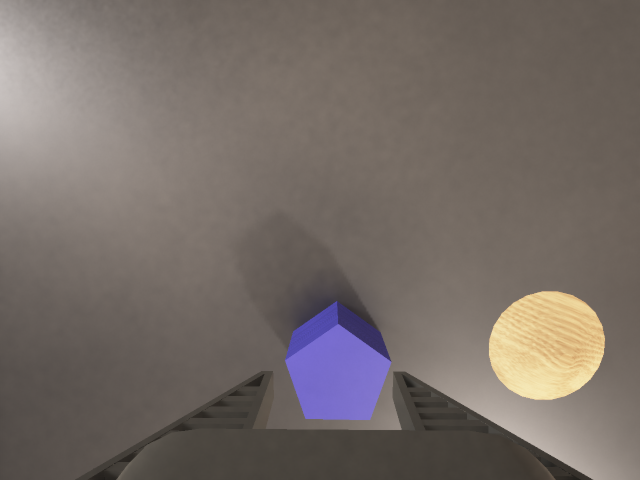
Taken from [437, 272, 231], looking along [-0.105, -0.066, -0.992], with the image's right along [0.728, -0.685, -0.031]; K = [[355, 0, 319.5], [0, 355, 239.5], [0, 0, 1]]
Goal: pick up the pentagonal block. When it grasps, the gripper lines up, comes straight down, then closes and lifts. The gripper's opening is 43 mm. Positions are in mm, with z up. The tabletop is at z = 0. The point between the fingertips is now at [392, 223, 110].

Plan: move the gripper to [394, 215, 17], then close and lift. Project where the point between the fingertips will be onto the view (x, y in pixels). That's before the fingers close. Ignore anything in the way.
[344, 313]

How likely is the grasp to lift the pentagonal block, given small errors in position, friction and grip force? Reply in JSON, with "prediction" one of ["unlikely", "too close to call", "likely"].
{"prediction": "unlikely"}
